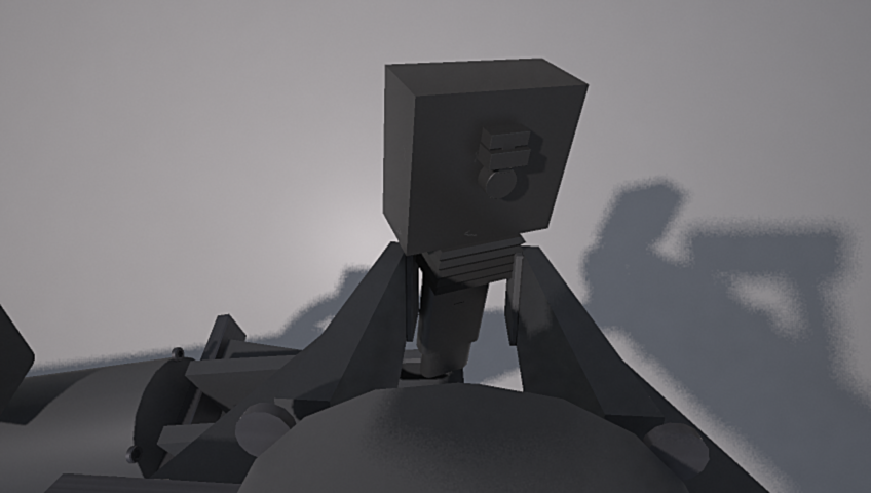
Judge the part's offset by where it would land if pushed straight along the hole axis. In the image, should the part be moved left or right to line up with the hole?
Left
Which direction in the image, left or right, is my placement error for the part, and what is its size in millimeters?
Right, 6 mm
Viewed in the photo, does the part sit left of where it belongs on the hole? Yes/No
No
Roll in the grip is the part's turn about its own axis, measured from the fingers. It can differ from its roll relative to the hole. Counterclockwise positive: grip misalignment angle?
+26°
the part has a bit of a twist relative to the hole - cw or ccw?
ccw
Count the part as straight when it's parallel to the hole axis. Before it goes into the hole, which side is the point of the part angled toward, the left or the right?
It's angled toward the left.
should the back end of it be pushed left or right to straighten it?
left
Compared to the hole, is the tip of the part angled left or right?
Left.
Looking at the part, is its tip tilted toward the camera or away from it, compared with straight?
toward
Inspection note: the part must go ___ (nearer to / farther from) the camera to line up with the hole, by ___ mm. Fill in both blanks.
Farther from, 1 mm
